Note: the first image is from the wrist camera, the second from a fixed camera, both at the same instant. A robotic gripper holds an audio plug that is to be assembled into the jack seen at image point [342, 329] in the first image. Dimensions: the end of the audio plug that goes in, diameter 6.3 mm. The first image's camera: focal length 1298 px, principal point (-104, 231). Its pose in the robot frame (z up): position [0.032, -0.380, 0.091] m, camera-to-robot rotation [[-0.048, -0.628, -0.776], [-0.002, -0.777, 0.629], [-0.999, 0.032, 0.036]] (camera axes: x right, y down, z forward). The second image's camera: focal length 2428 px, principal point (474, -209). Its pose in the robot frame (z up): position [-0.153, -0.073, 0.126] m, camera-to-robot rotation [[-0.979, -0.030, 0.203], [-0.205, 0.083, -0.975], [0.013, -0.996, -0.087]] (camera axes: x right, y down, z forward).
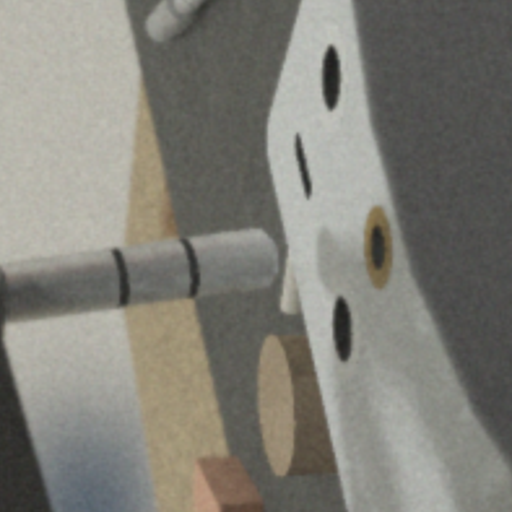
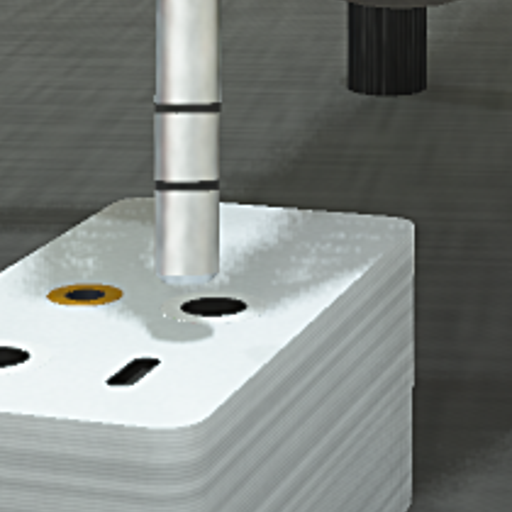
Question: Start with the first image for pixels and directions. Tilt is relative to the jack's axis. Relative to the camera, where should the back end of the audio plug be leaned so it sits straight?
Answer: Away from the camera
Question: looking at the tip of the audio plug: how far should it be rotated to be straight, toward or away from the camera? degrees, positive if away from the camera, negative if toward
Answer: -9°
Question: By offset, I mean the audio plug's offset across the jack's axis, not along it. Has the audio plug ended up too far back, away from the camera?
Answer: Yes
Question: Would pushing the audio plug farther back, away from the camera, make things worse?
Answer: Yes
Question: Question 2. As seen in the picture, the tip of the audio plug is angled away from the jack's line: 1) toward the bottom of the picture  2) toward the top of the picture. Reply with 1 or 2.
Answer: 2
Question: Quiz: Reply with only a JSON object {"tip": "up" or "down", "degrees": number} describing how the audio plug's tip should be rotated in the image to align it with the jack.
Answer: {"tip": "down", "degrees": 6}
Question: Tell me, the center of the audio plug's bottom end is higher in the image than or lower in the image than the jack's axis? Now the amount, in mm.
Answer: Higher, 8 mm
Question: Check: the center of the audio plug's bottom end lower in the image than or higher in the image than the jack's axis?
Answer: Higher
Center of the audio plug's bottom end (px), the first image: (269, 256)
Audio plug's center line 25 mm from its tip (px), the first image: (40, 288)
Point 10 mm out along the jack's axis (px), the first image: (242, 332)
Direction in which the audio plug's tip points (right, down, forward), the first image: [0.98, -0.13, 0.12]
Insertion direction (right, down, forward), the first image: [1.00, -0.03, -0.04]
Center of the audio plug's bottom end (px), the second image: (187, 282)
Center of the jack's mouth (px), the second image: (213, 307)
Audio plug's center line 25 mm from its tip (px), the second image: (188, 26)
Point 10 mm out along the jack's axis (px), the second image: (214, 211)
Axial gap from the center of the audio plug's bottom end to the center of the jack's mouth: 5 mm
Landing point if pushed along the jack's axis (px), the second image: (186, 336)
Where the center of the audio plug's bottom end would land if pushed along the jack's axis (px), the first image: (321, 255)
